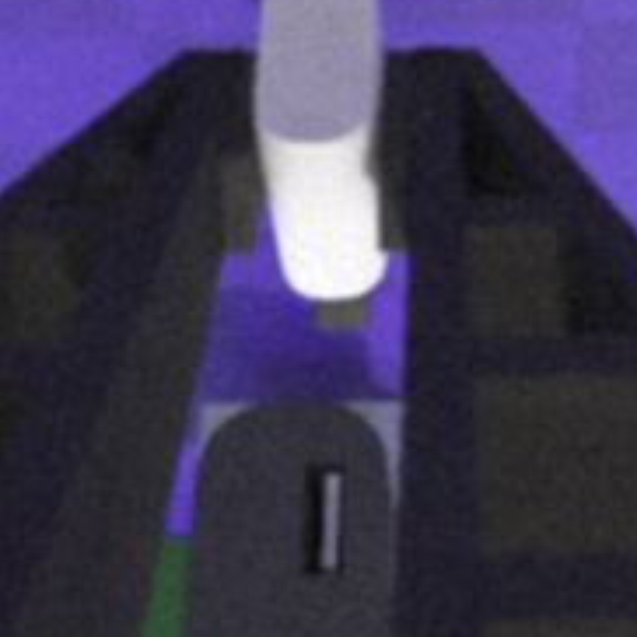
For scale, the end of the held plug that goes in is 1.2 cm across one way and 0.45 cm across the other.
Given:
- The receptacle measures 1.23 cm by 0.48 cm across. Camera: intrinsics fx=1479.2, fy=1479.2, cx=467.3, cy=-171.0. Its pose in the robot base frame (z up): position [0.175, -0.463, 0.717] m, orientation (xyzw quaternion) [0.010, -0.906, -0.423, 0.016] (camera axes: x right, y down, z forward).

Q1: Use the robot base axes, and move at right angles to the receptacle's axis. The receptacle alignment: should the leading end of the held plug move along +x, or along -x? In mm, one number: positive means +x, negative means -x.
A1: +5.5

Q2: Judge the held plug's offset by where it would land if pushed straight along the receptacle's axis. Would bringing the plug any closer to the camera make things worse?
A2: No

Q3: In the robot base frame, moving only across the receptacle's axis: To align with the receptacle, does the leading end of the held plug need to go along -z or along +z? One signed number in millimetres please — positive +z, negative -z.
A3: +4.4

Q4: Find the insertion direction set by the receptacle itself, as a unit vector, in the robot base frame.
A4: [-0.02, 1.00, 0.00]

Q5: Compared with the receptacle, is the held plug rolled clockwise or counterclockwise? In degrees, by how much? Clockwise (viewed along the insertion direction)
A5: 0 degrees

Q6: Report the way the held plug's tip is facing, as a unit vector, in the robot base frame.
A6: [-0.02, 1.00, 0.00]

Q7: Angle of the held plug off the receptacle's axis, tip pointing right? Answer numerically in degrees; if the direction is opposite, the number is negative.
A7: 0
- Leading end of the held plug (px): [345, 263]
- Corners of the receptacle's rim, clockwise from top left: [305, 462], [346, 462], [342, 575], [299, 576]
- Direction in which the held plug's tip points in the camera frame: [-0.01, 0.64, 0.77]
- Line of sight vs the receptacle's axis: 16 degrees
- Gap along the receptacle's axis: 60.2 mm
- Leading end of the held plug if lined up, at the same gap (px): [278, 314]
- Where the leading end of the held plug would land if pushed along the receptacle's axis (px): [371, 476]
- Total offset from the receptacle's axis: 7.1 mm
